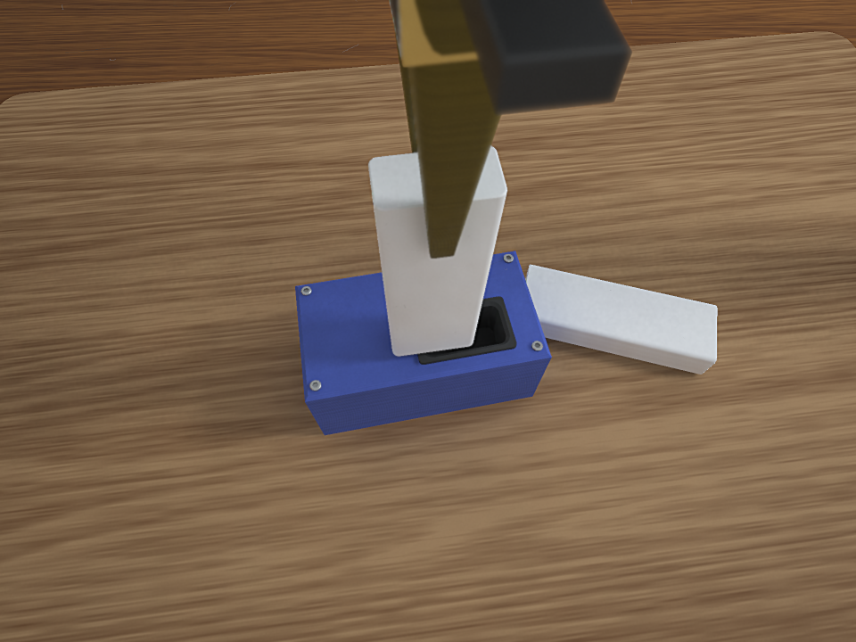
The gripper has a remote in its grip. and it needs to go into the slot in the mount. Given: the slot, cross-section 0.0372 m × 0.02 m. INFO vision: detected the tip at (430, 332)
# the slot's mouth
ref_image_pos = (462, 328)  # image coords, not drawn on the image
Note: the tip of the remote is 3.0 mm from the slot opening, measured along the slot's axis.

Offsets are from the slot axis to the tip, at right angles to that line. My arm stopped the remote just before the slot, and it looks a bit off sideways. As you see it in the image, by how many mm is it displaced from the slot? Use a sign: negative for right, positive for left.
+14.0 mm
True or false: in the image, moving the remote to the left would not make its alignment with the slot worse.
False
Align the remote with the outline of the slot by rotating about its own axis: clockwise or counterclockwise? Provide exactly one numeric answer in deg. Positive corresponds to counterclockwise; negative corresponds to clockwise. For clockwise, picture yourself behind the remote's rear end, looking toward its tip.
2
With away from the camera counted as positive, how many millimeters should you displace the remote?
4.8 mm
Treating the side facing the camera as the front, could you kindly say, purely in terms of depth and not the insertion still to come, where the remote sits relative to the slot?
In front of it
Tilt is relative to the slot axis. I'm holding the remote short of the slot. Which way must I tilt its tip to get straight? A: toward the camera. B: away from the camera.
A
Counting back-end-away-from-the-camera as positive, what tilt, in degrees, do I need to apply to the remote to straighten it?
3 degrees
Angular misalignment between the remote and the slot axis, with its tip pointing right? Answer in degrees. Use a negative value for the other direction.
-1
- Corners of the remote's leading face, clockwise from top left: (389, 320), (465, 310), (473, 345), (394, 356)
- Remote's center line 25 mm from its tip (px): (431, 306)
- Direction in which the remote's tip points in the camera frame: [-0.01, 0.43, 0.90]
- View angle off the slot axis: 28°
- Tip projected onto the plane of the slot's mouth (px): (430, 335)
